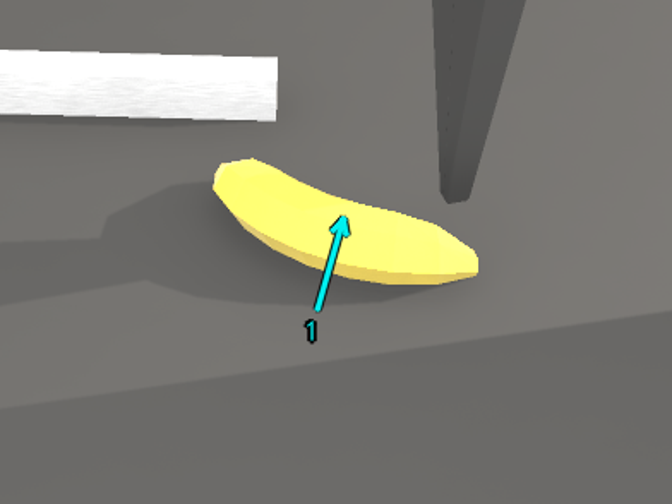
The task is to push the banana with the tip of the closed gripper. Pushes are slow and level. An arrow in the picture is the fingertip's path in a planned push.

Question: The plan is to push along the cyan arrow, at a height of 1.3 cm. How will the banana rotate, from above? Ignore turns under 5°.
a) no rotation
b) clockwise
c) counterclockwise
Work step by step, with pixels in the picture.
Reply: The push goes from [317, 308] to [343, 219].
In the picture, it goes mostly up.
The center of mass is at [325, 225]. Projected to the push's height, it's at [325, 220].
The push's line passes right of the center of mass.
Pushing up, right of the center of mass, turns it counterclockwise.
Answer: c
